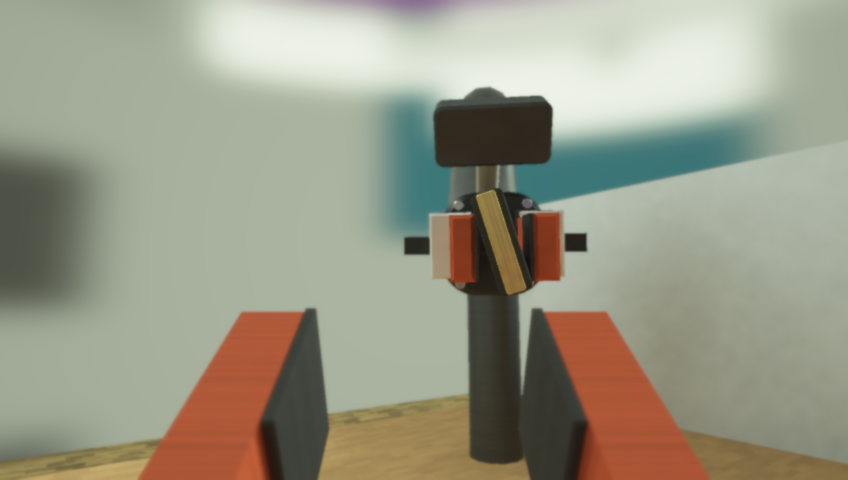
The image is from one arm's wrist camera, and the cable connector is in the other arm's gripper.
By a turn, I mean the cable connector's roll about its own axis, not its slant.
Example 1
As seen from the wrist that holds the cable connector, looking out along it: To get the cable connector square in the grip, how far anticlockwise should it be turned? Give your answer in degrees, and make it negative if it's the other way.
16

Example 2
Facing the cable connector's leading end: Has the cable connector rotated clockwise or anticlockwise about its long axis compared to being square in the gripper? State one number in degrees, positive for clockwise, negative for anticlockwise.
-16
